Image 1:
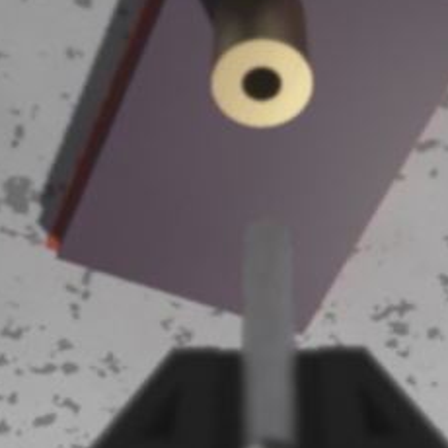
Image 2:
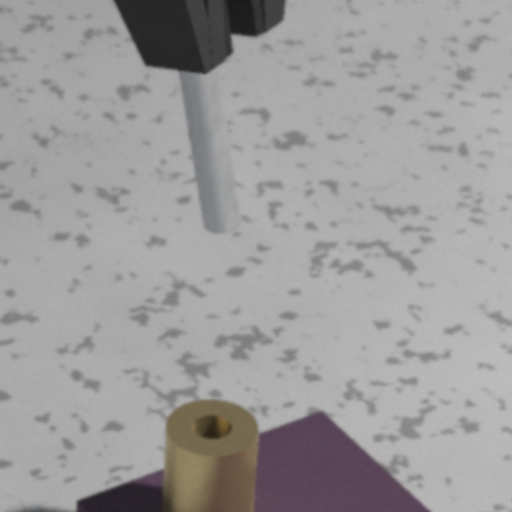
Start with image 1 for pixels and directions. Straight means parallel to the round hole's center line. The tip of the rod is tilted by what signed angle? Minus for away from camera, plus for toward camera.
-12°

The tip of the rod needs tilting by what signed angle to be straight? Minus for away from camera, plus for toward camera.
+12°
